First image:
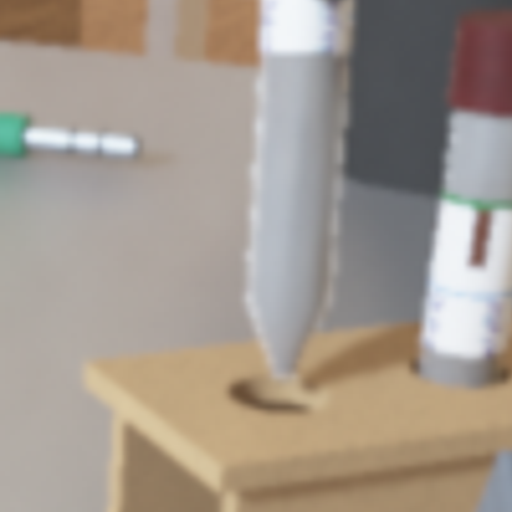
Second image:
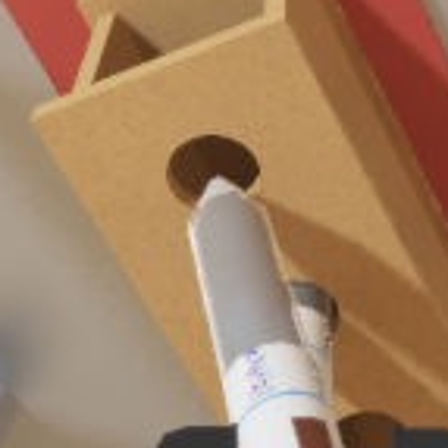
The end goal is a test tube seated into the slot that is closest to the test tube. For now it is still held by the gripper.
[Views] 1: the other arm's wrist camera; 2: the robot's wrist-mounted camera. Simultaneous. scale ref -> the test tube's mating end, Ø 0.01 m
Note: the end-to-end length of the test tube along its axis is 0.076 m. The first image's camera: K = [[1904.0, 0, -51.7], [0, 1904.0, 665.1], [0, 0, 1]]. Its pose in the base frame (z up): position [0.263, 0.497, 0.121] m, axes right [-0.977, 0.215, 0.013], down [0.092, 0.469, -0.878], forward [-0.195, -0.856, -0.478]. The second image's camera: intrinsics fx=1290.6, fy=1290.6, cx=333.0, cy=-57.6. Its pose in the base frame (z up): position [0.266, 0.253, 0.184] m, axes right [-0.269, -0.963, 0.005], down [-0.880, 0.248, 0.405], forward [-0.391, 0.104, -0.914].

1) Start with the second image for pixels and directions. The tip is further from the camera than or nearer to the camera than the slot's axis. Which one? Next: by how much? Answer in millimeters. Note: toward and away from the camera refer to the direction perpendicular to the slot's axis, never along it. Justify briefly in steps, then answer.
The second image: tip at (218, 185), slot at (213, 175)
The first image: tip at (284, 379), slot at (279, 394)
Let g be the gap along the axis, d the offset away from the second image's camera, and s the offset to the right in the second image
s ≈ 0.8 mm
In the second image it looks 1.3 mm out along the axis: 0.56 g + 0.83 d = 1.3
In the first image it looks 1.8 mm out along the axis: 0.94 g - 0.01 d + 0.34 s = 1.8
Solving: g = 1.6 mm, d = 0.5 mm
Final answer: Further, 0.5 mm
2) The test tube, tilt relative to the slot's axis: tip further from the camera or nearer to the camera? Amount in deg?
Further, 2°
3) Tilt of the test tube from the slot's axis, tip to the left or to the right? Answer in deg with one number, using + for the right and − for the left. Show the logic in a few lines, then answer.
Tip at (218, 185)
30 mm back along its center line: (258, 335)
If it were straight, that would be at (197, 342)
The difference has a component of 60.2 px to the right
At about 9.04 px/mm, that's 60.2 / 9.04 = 6.7 mm
Its rear end leans asin(6.7 / 30) = 13° that way, so its tip points to the left
Final answer: -13
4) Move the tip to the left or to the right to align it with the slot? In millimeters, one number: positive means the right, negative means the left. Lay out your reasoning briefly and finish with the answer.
Tip at (218, 185), slot at (213, 175)
Gap along the axis ≈ 1.7 mm
Pushed straight in, it lands at (219, 178)
Its miss has a component of 5.8 px to the right
Scale that way ≈ 7.55 px/mm
Offset = 5.8 / 7.55 = 0.8 mm
Final answer: -0.8
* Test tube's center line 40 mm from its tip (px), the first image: (306, 30)
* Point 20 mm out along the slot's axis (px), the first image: (295, 230)
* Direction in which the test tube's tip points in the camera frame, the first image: [-0.02, 0.96, 0.27]
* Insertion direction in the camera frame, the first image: [-0.01, 0.88, 0.48]
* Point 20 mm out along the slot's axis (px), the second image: (200, 271)
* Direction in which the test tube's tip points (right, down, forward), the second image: [-0.23, -0.39, 0.89]
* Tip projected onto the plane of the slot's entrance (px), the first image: (282, 392)
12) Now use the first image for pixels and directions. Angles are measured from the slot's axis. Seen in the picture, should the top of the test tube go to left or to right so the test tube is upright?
right
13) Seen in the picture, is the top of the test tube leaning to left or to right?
left
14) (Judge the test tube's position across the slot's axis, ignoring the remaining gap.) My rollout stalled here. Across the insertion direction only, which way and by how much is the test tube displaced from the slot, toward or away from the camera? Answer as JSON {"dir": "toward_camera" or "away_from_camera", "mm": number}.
{"dir": "away_from_camera", "mm": 0.8}
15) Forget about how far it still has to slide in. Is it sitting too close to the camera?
No
